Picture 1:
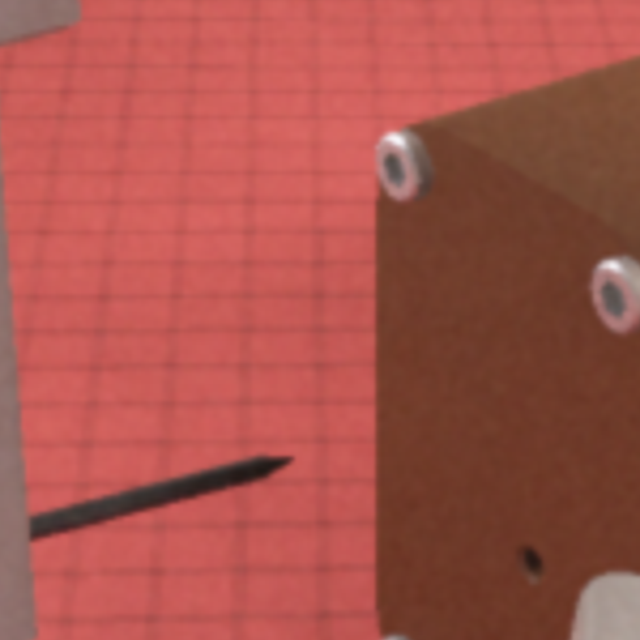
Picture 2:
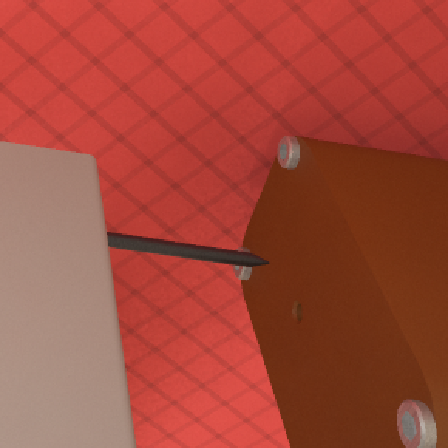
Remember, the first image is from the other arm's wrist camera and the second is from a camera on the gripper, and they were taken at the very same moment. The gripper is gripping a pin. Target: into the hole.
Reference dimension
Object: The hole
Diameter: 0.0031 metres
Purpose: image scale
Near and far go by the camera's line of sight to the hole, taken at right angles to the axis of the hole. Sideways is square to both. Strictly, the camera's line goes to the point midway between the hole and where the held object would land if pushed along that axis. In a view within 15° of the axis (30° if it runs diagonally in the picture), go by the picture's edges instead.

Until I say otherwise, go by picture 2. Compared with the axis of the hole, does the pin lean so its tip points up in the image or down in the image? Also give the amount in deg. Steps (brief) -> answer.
Tip at [269, 262]
20 mm back along its center line: [158, 246]
If it were straight, that would be at [154, 246]
The difference has a component of 0.5 px down in the image
At about 6.43 px/mm, that's 0.5 / 6.43 = 0.1 mm
Its rear end leans asin(0.1 / 20) = 0° that way
Answer: 0°
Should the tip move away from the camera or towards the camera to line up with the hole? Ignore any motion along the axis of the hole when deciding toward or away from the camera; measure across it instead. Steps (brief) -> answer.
Picture 2: tip at [269, 262], hole at [297, 312]
Picture 1: tip at [294, 458], hole at [530, 564]
Let g be the gap along the axis, d the offset away from picture 2's camera, and s the offset downward in picture 2
s ≈ -7.5 mm
In picture 2 it looks 4.4 mm out along the axis: 0.9 g + 0.43 d + 0.01 s = 4.4
In picture 1 it looks -18.1 mm across the axis (down is positive): 1.0 d - 0.09 s = -18.1
Solving: g = 13.9 mm, d = -18.8 mm
Answer: Away
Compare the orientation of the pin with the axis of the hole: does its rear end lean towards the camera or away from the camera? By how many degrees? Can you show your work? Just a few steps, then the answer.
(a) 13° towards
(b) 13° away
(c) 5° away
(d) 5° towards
If it were straight, the pin would be seen about 66° from end-on
It's seen about 61° from end-on
Its rear end leans 66 - 61 = 5° towards the camera, so its tip points away from the camera
Answer: d
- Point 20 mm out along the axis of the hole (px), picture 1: [360, 637]
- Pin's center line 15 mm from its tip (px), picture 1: [154, 495]
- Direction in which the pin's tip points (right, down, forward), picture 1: [0.78, -0.21, 0.58]
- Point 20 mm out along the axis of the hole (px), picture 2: [195, 297]
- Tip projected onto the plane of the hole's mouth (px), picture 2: [347, 274]
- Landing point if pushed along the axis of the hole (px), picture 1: [412, 414]
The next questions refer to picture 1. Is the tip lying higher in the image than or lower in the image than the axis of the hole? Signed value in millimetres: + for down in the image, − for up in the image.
-17.8
